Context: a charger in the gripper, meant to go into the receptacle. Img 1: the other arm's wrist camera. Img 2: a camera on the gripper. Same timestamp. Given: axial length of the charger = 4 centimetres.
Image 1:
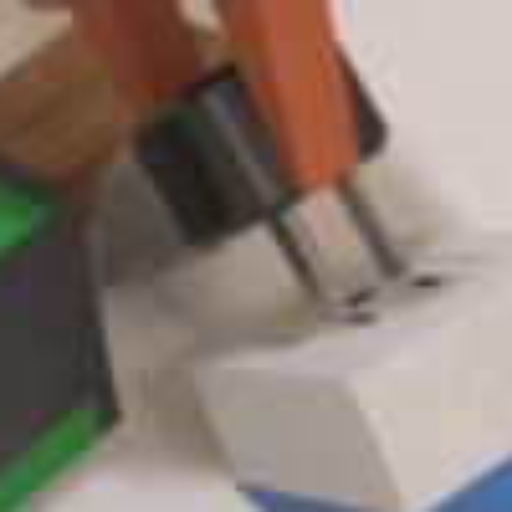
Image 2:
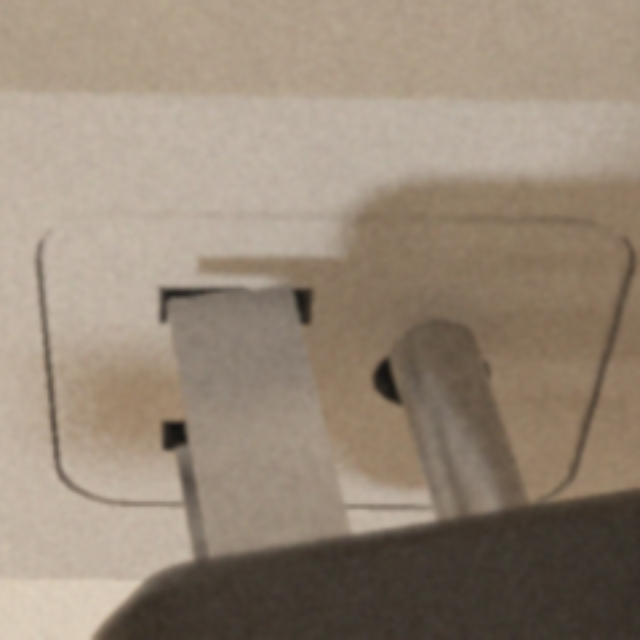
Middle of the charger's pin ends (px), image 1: (353,302)
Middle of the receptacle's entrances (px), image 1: (376,300)
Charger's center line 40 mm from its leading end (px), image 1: (219,71)
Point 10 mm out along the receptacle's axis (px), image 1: (351,240)
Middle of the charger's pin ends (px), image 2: (323,358)
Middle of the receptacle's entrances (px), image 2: (325,375)
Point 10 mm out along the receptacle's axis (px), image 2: (331,539)
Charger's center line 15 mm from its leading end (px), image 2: (388,611)
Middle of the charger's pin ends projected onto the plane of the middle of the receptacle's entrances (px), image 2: (322,334)
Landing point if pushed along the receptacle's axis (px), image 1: (357,311)
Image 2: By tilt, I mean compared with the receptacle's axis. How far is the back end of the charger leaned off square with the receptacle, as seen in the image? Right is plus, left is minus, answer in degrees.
10°
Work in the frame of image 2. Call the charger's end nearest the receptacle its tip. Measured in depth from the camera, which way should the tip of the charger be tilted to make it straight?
Toward the camera
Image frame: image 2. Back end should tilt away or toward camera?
away
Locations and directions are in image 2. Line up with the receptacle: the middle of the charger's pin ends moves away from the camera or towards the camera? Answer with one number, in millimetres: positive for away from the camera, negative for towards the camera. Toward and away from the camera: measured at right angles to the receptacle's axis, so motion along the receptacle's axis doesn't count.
3.9
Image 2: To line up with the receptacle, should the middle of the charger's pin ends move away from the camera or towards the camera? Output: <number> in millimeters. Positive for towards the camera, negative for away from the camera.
-3.9
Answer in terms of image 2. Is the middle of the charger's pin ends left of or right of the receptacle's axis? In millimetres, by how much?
Left, 0.1 mm
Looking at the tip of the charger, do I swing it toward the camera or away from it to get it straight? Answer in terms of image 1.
Away
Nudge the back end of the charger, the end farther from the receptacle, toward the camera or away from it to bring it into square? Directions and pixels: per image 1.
Toward the camera
